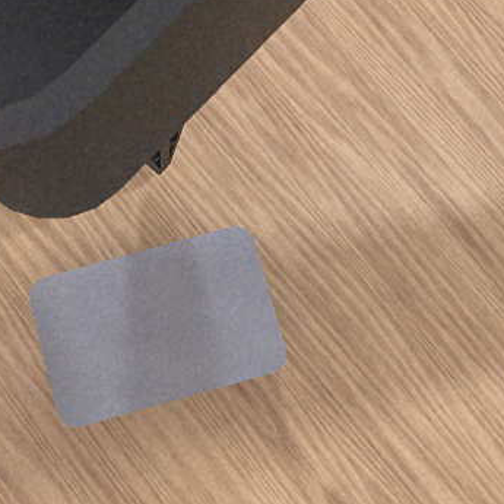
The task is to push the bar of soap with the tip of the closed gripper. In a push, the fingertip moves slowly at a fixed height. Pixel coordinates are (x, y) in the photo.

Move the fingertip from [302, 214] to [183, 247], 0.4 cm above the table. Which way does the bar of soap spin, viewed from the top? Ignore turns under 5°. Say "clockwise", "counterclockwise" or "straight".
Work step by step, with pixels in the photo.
In the photo, it goes mostly left.
The center of mass is at [157, 325].
The push's line passes above the center of mass.
Pushing left, above the center of mass, turns it counterclockwise.
Answer: counterclockwise
